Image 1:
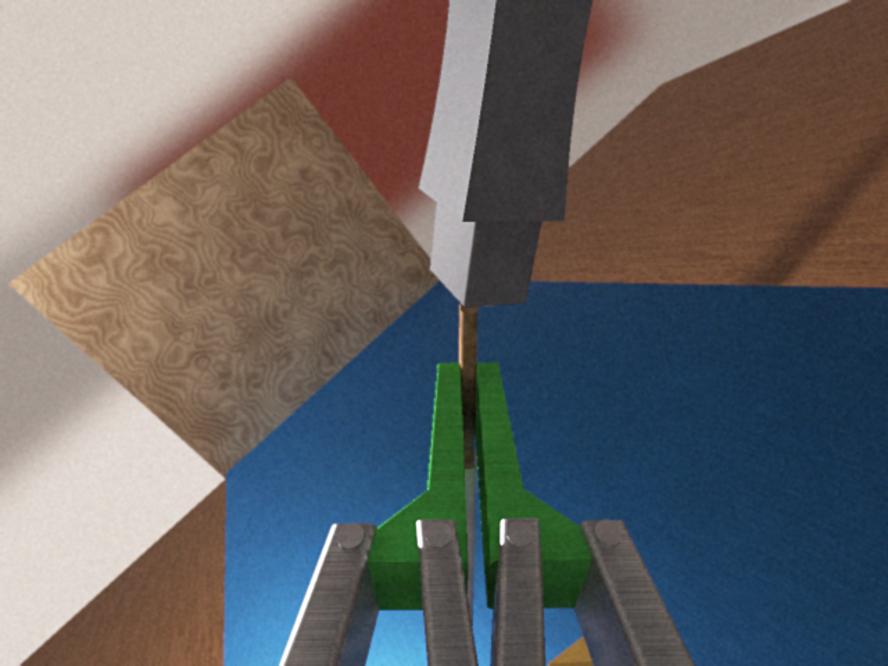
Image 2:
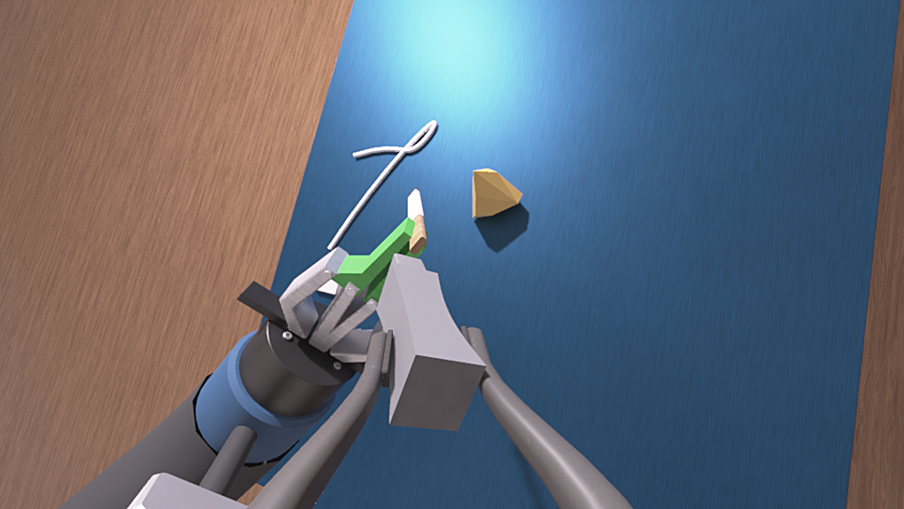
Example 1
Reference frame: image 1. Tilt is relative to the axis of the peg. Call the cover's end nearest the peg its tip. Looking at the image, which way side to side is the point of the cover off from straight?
Left
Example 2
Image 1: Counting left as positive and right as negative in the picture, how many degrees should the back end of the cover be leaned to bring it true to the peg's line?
7°
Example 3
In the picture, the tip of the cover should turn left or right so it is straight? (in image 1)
right
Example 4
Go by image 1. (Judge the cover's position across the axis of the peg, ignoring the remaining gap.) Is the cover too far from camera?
No
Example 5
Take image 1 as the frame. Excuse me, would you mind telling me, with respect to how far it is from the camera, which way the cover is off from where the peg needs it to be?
Too near the camera
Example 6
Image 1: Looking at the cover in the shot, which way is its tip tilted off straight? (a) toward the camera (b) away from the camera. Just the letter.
a
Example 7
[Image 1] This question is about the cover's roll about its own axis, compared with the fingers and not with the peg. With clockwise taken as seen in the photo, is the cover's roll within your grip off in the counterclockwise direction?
No
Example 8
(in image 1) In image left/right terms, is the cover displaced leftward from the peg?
No
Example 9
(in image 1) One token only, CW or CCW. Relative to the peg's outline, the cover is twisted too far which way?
CCW
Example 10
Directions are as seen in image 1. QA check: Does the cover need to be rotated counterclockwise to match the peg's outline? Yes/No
No
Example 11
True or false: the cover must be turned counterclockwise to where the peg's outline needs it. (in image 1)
False
